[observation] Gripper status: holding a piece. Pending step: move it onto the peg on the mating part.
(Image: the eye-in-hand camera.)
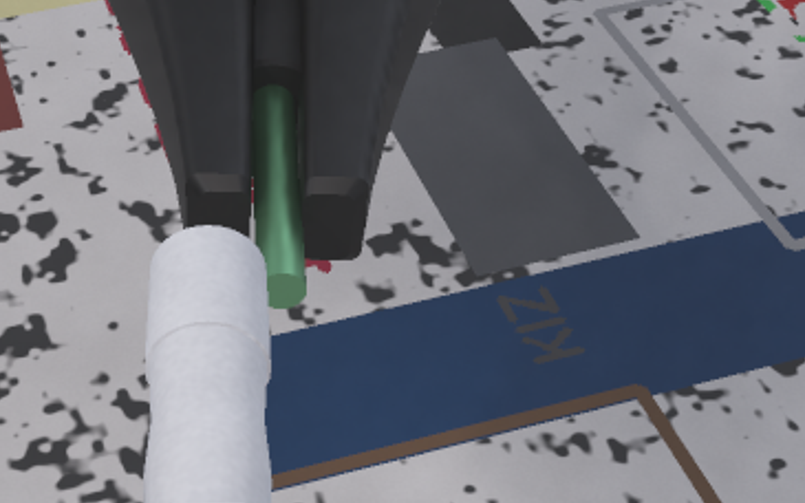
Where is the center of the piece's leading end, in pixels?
[208, 271]

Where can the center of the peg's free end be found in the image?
[281, 291]

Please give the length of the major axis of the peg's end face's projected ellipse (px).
50

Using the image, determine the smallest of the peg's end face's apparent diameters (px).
36

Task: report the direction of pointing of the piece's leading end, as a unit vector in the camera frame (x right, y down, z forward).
[-0.01, -0.69, 0.72]

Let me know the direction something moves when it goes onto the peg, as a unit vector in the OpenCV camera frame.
[-0.01, -0.77, 0.64]

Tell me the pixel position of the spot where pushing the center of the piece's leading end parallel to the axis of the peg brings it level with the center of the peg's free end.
[208, 242]

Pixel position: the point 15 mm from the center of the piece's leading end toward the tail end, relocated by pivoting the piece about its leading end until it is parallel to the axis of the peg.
[208, 387]

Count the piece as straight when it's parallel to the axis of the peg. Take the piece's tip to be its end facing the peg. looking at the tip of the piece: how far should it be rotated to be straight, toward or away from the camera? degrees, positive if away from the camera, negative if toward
-6°

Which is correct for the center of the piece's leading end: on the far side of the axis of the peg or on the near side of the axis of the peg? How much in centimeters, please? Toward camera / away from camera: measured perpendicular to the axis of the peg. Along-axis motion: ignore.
0.7 cm to the near side

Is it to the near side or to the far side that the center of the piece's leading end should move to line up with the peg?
Far side
